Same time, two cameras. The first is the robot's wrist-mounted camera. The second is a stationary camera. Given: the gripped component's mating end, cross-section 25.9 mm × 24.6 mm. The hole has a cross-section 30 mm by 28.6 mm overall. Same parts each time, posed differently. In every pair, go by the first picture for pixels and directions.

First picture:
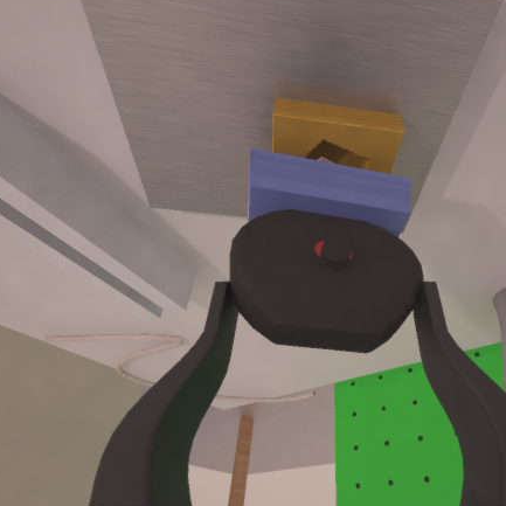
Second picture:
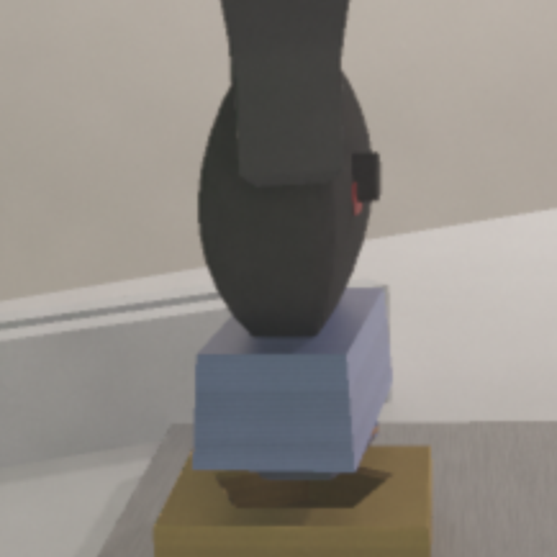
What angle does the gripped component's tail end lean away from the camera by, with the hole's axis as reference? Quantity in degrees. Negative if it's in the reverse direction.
0

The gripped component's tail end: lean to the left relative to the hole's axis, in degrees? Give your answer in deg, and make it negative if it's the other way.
0
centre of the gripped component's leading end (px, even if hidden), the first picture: [325, 180]

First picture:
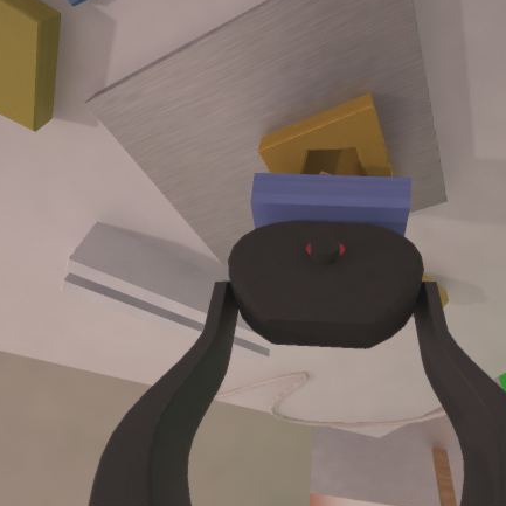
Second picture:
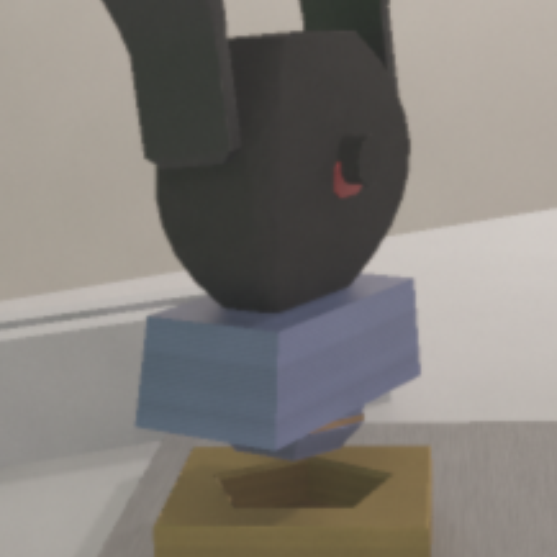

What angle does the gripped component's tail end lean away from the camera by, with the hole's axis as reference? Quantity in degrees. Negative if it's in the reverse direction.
-3

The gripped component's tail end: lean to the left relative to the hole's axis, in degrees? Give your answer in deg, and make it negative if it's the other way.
2
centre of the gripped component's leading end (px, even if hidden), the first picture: [332, 195]

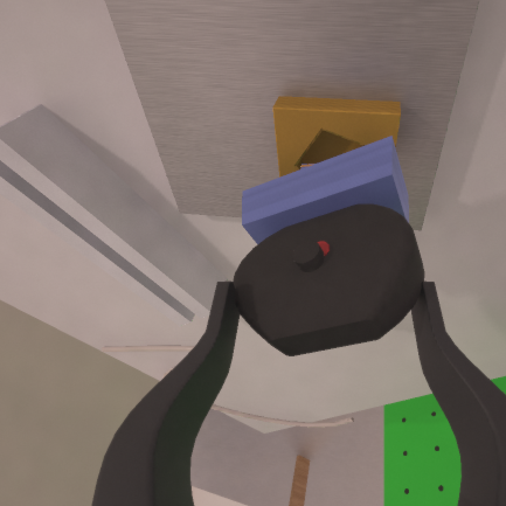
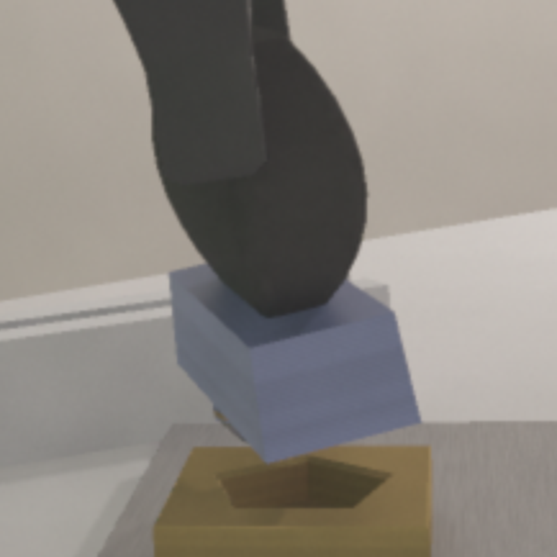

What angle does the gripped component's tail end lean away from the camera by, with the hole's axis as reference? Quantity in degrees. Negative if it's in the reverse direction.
5

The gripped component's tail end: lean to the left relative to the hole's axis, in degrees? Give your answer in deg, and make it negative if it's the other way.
-7
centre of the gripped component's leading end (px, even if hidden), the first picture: [325, 180]

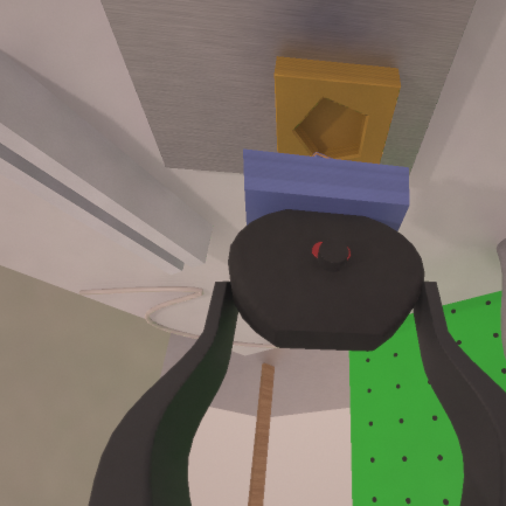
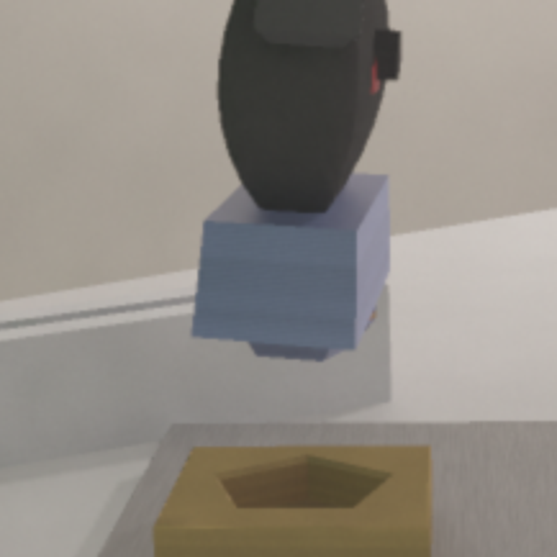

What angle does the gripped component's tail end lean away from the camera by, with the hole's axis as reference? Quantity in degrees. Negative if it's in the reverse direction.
-5

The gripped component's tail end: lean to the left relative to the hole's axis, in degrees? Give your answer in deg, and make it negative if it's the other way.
-2
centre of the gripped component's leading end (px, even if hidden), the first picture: [322, 174]

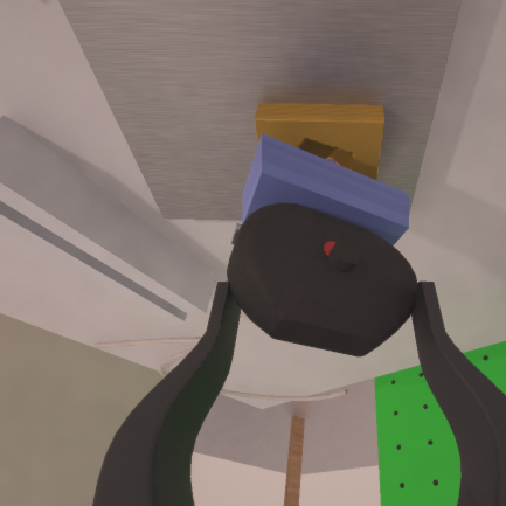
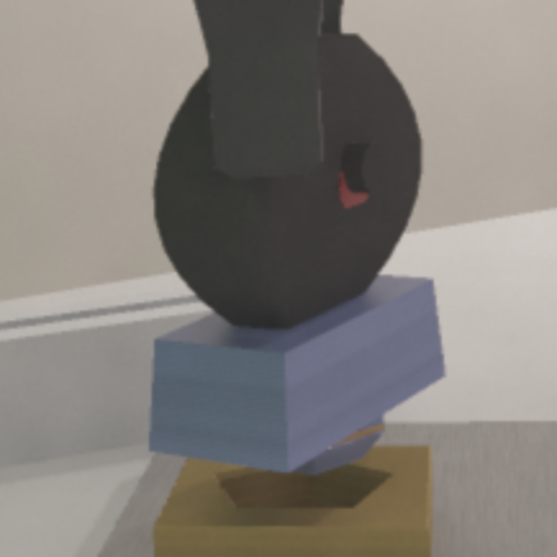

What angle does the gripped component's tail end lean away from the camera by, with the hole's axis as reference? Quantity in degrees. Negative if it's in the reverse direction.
0

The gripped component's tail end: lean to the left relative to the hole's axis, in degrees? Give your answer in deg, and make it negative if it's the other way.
-2
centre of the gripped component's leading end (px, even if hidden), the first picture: [325, 180]

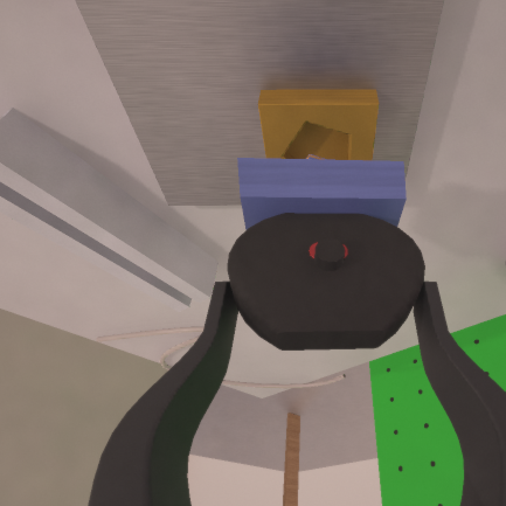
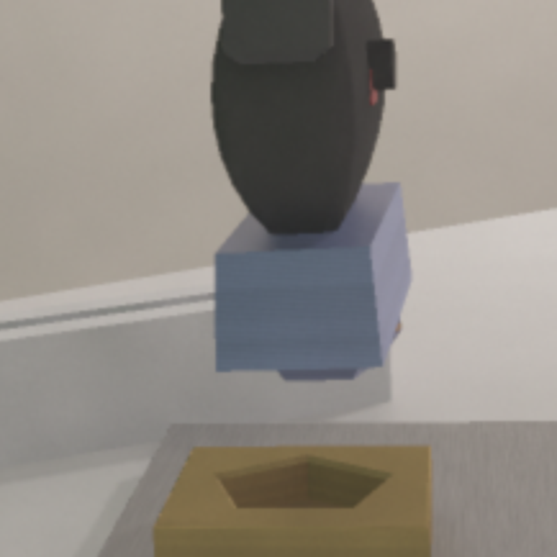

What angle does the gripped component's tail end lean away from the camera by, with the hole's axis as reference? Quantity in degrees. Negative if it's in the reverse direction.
2

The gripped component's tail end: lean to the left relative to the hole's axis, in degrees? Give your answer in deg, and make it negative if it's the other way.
-2
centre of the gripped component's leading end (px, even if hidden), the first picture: [319, 176]
